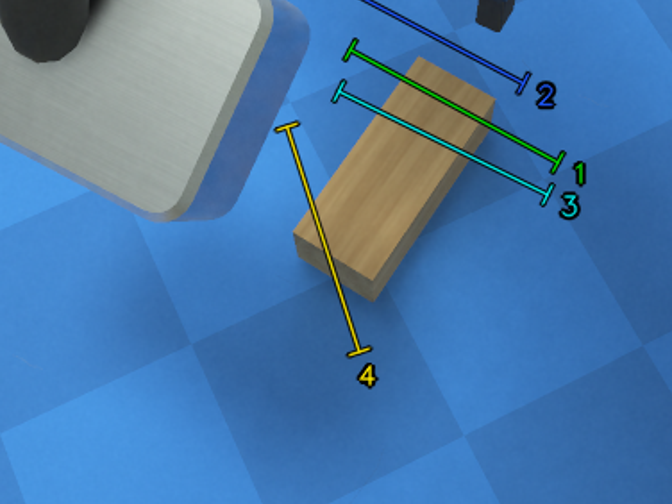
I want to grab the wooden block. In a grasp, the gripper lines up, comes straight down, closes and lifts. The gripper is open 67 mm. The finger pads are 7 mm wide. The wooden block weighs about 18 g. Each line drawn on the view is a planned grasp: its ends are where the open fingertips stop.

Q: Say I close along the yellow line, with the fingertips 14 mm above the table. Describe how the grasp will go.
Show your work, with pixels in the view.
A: Open fingertips: (287, 126) and (359, 351)
Way in: clear.
The fingers overlap it by 5 mm from their tips.
They meet a corner or a slope.
That's too steep for friction to hold.
Answer: It slips out as the fingers close.
